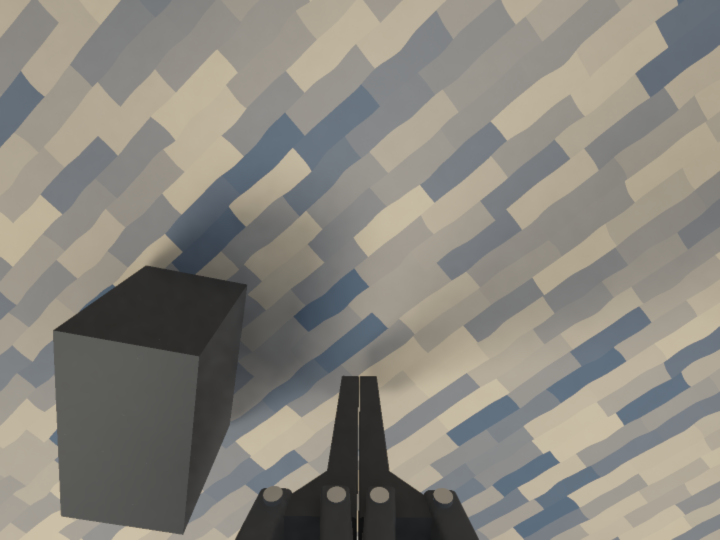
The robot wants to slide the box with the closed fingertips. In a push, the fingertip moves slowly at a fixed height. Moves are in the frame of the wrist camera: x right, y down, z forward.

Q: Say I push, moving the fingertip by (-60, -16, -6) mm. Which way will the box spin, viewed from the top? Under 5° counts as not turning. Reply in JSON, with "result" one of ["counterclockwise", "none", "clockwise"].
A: {"result": "counterclockwise"}
